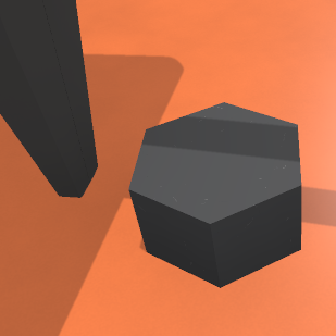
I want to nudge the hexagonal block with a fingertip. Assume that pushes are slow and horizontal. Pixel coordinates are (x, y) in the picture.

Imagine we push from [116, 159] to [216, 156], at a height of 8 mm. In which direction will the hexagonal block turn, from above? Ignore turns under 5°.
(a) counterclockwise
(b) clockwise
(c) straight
b

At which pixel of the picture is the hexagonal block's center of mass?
[222, 188]

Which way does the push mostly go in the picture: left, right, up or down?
right
